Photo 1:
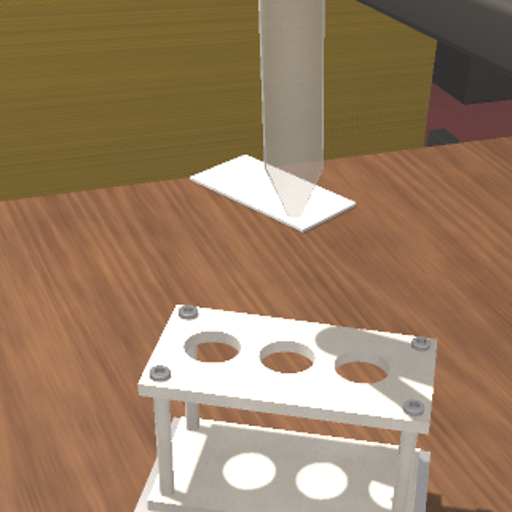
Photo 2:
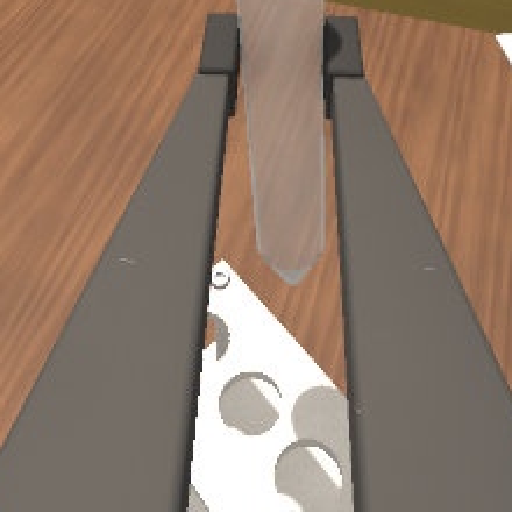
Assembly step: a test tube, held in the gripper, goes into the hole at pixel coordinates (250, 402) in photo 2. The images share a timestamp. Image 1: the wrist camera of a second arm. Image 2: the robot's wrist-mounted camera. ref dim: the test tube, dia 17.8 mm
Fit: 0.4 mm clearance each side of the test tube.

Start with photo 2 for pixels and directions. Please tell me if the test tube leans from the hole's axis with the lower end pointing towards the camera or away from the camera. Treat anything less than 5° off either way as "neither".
neither
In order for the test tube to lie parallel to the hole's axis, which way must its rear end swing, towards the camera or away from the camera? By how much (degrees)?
1° towards
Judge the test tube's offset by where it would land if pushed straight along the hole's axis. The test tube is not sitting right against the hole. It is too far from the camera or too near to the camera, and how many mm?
Too far from the camera, by 12.2 mm.
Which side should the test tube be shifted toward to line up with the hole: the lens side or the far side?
the lens side
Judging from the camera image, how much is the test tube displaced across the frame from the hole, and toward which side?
11.2 mm toward the right
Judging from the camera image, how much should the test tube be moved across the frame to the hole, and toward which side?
11.2 mm toward the left
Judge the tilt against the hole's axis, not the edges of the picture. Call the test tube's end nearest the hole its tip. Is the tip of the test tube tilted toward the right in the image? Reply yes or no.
yes
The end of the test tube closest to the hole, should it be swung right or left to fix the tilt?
It should be swung left.
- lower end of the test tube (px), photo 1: (294, 214)
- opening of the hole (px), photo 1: (287, 356)
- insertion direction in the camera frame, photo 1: [-0.10, 0.76, 0.64]
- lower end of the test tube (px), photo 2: (292, 277)
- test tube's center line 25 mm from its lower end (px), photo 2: (289, 217)
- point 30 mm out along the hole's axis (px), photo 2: (249, 346)
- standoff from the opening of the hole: 42.7 mm
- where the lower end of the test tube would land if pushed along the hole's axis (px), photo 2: (289, 361)
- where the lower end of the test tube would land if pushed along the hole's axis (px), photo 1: (289, 328)
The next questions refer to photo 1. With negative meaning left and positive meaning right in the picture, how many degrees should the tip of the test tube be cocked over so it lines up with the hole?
-3°
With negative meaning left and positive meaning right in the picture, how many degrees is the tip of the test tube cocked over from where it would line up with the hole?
3°
